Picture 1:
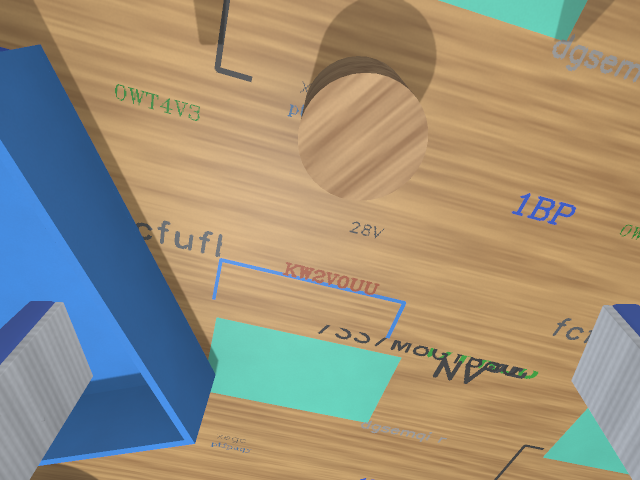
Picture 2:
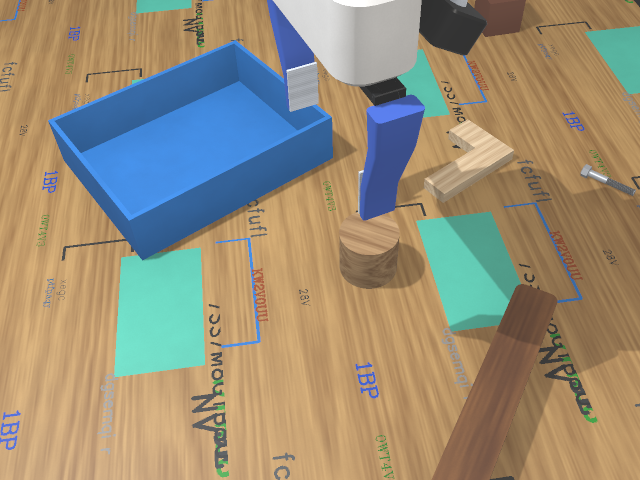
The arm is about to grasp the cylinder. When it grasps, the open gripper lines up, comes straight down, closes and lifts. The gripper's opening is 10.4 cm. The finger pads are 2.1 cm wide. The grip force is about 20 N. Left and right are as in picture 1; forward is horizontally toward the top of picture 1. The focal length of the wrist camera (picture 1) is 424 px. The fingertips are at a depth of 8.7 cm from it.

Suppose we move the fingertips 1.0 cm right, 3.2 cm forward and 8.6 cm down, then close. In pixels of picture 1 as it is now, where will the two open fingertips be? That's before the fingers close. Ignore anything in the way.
[207, 93] and [512, 91]

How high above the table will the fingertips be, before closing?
2.4 cm

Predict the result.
It's held firmly, and lifts cleanly.
